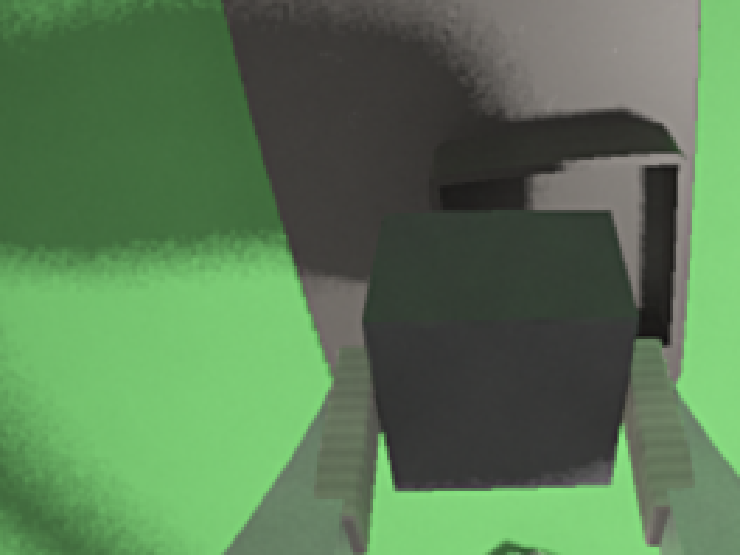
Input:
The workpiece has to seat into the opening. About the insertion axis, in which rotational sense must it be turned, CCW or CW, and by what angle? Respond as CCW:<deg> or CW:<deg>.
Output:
CCW:6
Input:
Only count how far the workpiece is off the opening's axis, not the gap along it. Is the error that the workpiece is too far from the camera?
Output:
No
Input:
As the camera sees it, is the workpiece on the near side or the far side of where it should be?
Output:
the near side
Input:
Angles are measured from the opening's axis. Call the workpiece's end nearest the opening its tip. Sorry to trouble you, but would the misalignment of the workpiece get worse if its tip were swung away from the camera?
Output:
No
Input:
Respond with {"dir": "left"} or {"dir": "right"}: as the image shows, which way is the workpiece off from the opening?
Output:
{"dir": "left"}
